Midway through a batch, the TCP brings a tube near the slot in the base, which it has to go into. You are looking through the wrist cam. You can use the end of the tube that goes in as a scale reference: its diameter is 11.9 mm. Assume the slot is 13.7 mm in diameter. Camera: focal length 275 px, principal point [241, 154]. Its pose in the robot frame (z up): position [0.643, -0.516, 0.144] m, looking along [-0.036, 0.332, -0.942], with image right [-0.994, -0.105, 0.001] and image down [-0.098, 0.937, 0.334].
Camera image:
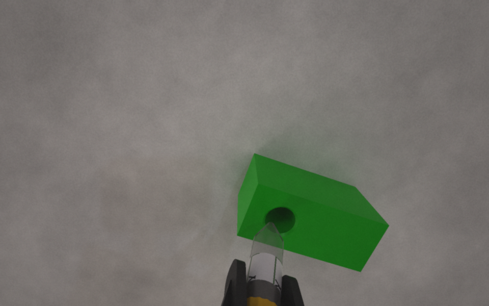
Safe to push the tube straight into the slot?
Not yet. Tilt the tube's back end 11 degrees right and 3 degrees toward the camera, pivoting on its tip. Move the tube 4.4 mm right and 2.7 mm away from the camera. Then slide it straight in.

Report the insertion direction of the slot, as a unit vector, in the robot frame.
[0.00, 0.00, -1.00]

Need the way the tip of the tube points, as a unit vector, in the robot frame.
[-0.17, -0.11, -0.98]

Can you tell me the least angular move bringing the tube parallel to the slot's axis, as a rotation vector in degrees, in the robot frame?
[6, -10, 0]

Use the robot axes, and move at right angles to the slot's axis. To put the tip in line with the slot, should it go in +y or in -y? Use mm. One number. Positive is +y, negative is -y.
1.2

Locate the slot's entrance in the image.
[280, 221]

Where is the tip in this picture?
[270, 224]

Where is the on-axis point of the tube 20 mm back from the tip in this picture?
[266, 260]

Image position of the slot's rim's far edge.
[283, 234]

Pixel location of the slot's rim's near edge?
[277, 208]

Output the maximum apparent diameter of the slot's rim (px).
31 px

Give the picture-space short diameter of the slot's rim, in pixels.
26 px

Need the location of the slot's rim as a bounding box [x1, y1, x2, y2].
[265, 208, 295, 234]

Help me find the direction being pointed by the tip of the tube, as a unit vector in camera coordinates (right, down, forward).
[0.18, -0.41, 0.89]

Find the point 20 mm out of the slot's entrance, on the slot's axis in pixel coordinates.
[287, 252]

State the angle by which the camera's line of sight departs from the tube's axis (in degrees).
39 degrees

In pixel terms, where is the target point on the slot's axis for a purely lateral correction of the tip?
[281, 228]

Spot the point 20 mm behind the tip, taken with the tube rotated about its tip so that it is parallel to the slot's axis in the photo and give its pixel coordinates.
[276, 257]

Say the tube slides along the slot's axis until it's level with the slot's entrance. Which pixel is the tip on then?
[269, 218]

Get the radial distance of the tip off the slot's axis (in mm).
5.2 mm
